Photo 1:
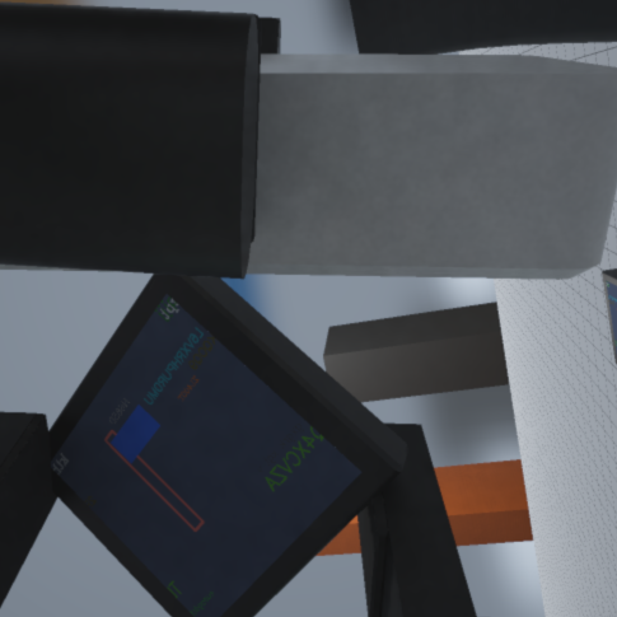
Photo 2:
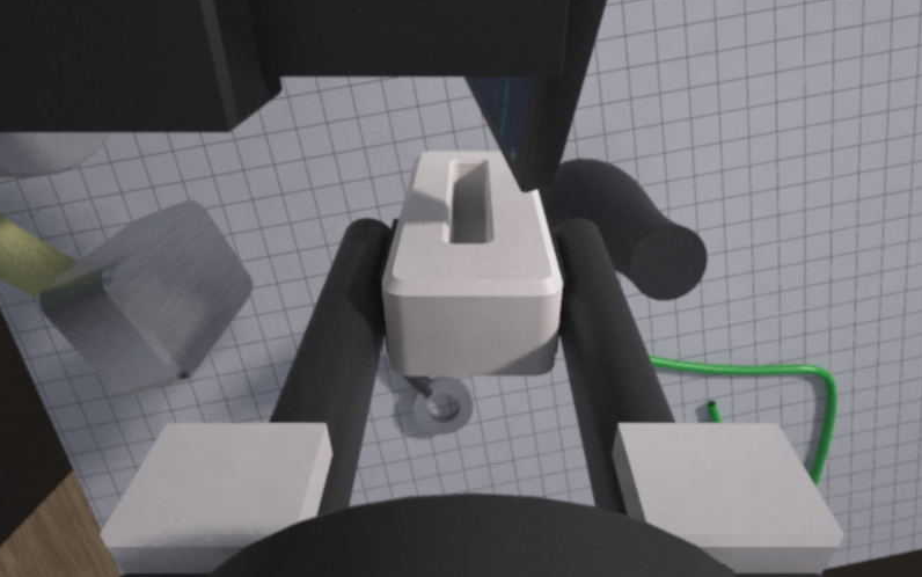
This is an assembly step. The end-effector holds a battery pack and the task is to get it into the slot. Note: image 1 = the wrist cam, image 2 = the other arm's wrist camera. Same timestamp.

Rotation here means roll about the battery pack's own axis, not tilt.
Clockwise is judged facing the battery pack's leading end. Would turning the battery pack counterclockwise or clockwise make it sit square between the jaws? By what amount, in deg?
21.9 degrees counterclockwise
